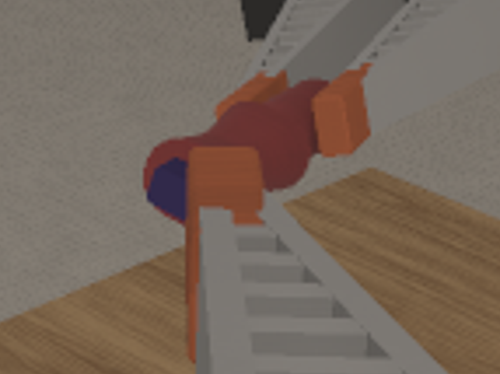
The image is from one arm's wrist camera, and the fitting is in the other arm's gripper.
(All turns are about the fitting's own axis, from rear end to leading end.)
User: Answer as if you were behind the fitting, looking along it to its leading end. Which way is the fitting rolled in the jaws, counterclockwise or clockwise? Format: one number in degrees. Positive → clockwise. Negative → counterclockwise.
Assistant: -29.7
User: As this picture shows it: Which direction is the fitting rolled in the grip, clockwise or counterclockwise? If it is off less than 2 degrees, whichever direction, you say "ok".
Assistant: Clockwise
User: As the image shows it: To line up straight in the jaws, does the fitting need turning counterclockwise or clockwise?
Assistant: Counterclockwise
